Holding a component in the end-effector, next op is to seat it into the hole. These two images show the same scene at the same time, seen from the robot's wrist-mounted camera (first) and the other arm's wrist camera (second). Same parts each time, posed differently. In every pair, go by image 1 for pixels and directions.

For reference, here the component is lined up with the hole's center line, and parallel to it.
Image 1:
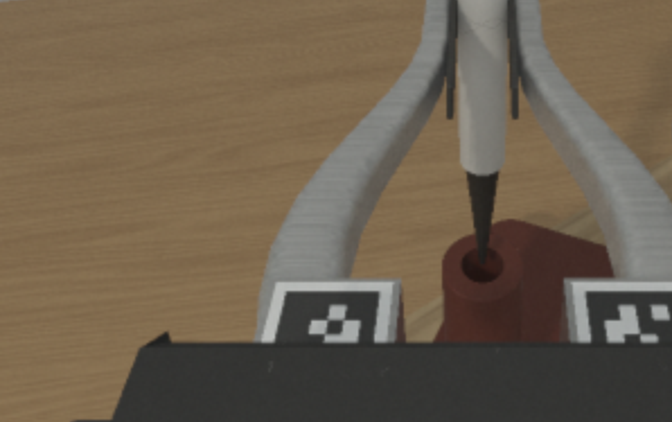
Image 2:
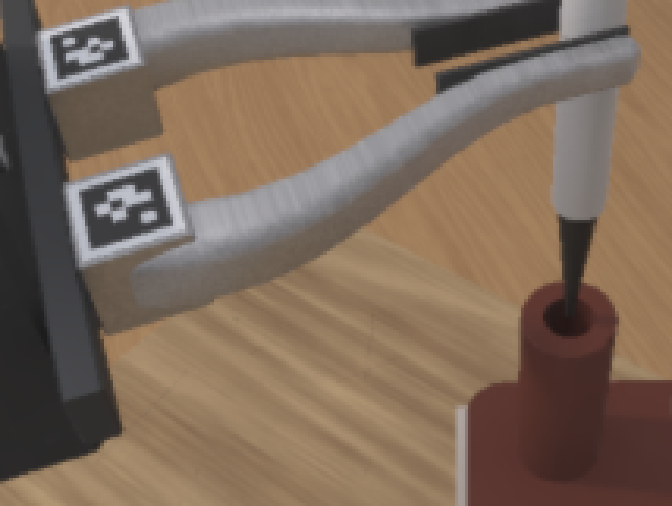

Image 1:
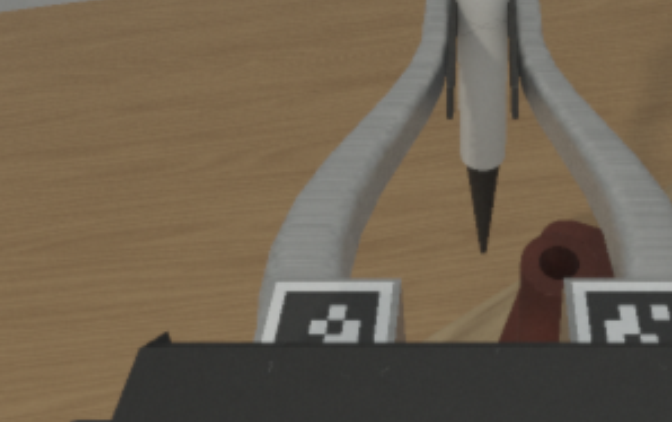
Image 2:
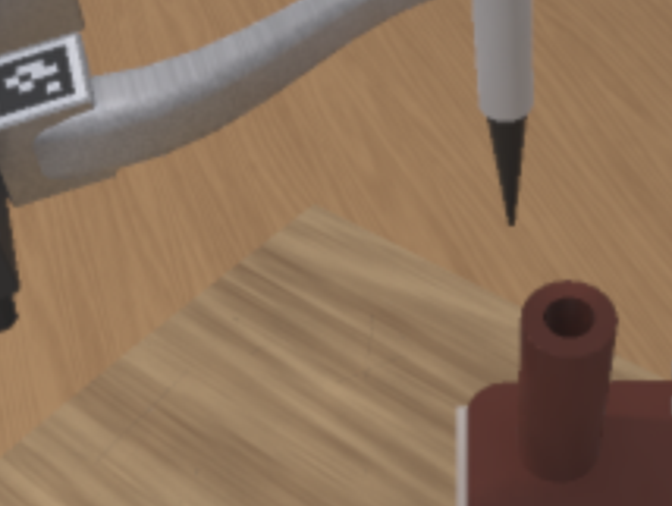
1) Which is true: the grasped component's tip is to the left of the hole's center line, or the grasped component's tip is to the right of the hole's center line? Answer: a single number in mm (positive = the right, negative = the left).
-20
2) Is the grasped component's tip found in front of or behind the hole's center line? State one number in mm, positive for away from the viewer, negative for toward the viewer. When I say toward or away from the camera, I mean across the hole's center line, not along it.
-7
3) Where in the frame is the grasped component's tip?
(483, 251)
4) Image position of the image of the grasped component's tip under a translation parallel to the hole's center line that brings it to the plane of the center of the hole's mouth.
(483, 279)

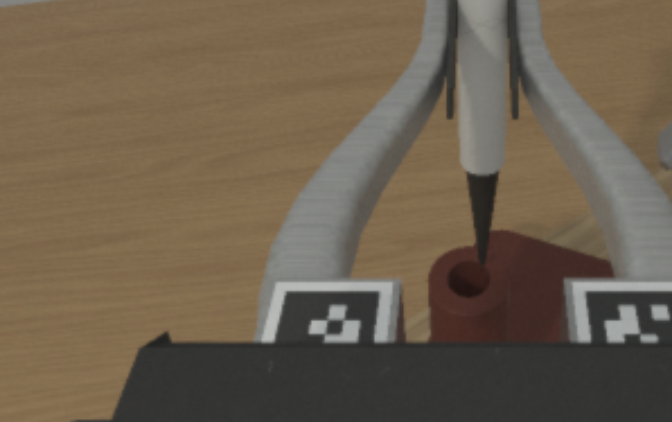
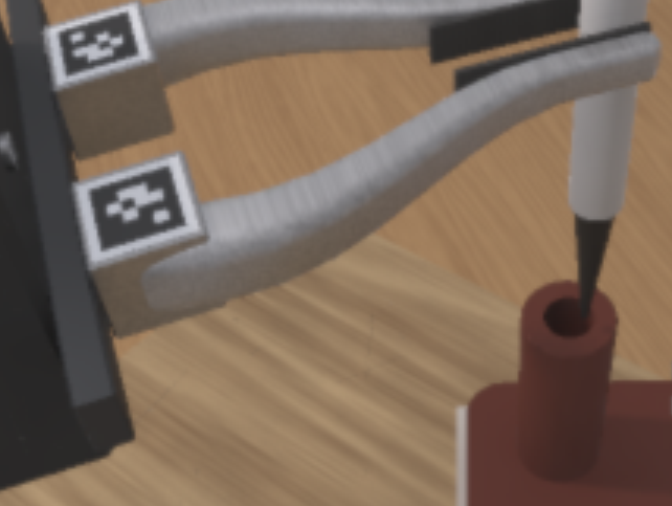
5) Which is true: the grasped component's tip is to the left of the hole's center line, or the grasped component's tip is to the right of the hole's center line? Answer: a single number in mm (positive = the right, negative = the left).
4
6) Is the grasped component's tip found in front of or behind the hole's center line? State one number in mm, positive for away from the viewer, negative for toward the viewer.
2
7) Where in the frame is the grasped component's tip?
(482, 262)
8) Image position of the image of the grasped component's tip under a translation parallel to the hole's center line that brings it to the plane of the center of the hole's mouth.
(482, 273)
